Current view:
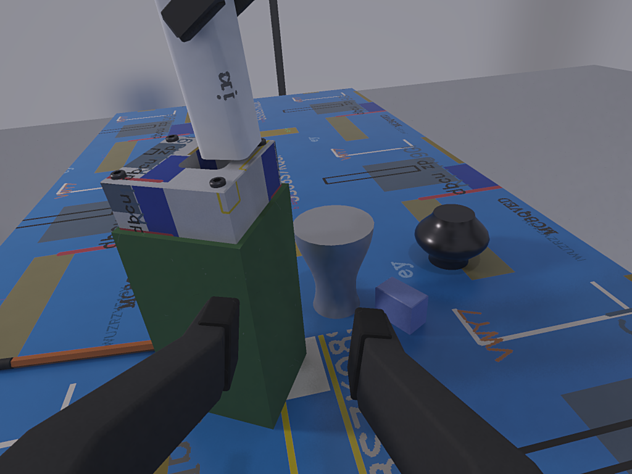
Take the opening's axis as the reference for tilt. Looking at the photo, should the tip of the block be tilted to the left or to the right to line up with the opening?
To the left.
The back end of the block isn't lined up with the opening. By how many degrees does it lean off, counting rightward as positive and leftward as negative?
-2°
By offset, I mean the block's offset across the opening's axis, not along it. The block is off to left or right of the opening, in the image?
Right
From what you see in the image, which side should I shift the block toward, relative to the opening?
The left
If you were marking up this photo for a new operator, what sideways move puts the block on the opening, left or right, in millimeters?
Left, 10.0 mm
